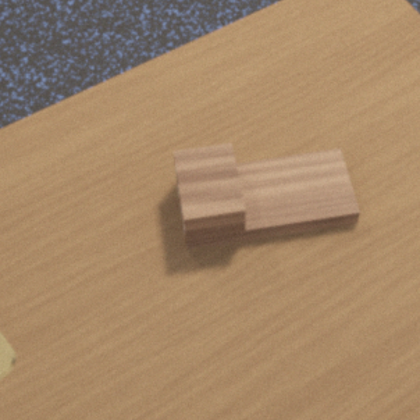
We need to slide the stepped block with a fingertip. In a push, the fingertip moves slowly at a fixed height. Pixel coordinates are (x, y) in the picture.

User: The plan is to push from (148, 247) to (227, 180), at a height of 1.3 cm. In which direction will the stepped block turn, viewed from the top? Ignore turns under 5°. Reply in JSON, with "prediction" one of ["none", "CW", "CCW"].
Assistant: {"prediction": "CW"}
